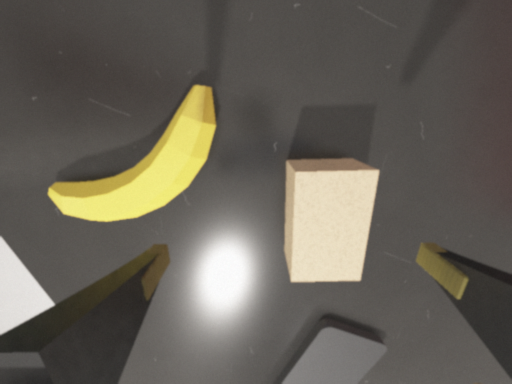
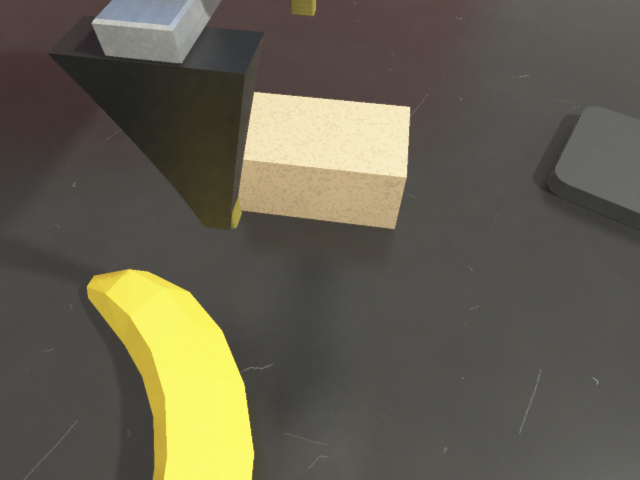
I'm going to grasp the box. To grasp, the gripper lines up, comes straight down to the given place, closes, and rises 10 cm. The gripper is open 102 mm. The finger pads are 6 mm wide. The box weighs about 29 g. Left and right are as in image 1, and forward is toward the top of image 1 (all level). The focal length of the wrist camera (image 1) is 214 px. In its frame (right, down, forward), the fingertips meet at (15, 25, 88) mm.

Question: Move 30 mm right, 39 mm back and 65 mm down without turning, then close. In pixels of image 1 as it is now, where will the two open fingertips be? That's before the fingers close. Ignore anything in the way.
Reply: (249, 244) and (383, 244)

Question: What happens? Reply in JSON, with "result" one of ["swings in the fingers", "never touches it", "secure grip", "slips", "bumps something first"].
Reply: {"result": "secure grip"}

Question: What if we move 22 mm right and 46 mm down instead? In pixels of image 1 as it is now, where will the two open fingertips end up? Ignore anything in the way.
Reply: (233, 207) and (398, 206)

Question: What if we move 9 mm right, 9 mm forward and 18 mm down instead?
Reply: (200, 214) and (415, 213)

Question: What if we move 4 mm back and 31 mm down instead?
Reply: (191, 226) and (375, 225)

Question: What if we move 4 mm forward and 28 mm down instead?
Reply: (188, 214) and (381, 214)

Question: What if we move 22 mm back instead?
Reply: (176, 295) and (404, 294)

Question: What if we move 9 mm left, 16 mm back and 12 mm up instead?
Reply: (141, 306) and (406, 305)

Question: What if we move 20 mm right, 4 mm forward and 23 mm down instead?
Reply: (225, 219) and (427, 218)
